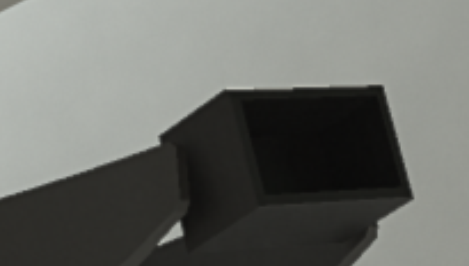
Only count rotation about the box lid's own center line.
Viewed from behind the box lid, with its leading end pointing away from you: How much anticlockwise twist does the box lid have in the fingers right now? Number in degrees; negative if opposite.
-11
